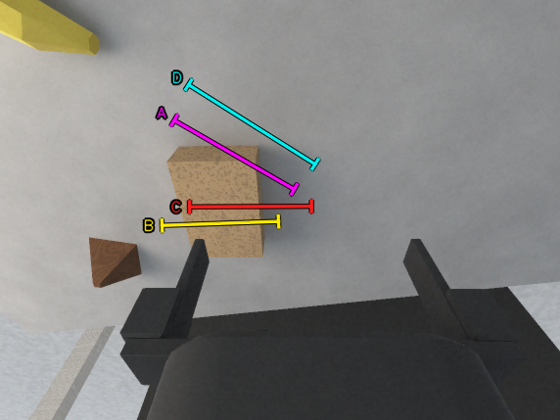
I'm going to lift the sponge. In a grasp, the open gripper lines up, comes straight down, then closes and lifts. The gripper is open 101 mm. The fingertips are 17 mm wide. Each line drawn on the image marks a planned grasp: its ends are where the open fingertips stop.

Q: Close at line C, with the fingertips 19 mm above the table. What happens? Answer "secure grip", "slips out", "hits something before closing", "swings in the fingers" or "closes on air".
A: hits something before closing
